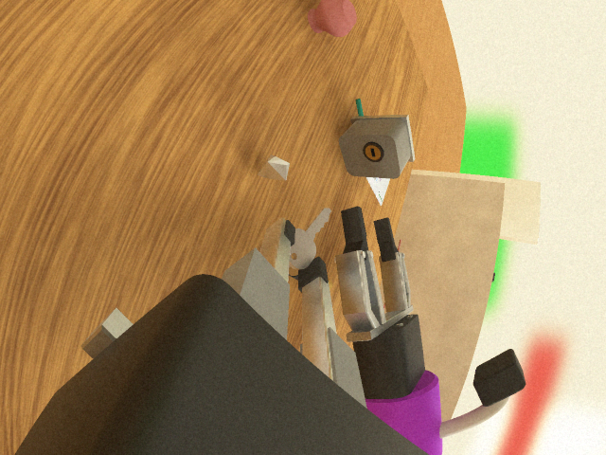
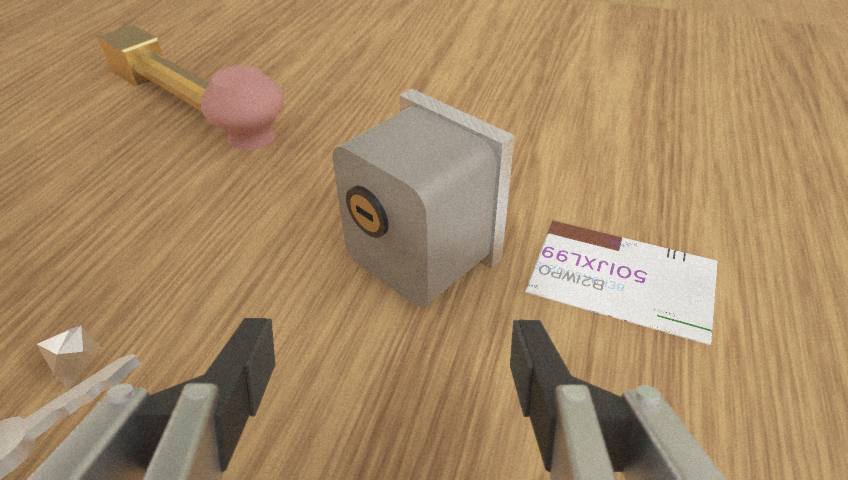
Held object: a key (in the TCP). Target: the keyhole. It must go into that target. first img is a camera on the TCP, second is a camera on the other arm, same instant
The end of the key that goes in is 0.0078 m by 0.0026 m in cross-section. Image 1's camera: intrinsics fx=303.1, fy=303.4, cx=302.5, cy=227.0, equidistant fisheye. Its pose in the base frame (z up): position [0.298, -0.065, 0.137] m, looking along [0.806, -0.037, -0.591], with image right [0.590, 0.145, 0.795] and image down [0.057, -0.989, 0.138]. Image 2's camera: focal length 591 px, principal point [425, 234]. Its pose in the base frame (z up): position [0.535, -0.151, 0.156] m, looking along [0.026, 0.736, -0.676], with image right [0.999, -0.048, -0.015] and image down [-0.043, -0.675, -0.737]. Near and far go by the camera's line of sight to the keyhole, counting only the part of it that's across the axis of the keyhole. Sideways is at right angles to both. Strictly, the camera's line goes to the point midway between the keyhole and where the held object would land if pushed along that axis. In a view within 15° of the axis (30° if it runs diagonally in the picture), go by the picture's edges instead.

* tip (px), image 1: [329, 210]
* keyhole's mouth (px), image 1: [373, 152]
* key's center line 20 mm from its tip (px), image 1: [313, 230]
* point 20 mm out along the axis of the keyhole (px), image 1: [363, 165]
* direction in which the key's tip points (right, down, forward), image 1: [0.53, -0.64, 0.55]
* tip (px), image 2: [137, 358]
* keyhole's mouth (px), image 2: [364, 213]
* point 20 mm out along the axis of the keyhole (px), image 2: [316, 245]
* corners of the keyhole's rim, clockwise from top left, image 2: [355, 204], [373, 215], [373, 222], [356, 211]
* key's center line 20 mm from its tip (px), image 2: [57, 410]
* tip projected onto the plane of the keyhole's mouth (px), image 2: [363, 211]
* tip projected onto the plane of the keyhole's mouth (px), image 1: [373, 152]
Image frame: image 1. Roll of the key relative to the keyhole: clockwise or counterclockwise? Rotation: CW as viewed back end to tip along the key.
counterclockwise
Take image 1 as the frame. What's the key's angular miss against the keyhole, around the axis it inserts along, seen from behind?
25.4 degrees counterclockwise
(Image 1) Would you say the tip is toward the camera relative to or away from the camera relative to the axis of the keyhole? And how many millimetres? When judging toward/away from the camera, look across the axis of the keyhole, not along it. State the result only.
1 mm toward
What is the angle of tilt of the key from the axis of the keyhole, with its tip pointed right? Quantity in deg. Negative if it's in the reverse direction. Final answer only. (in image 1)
0.5
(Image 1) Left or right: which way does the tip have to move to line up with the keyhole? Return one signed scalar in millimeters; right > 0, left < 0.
0
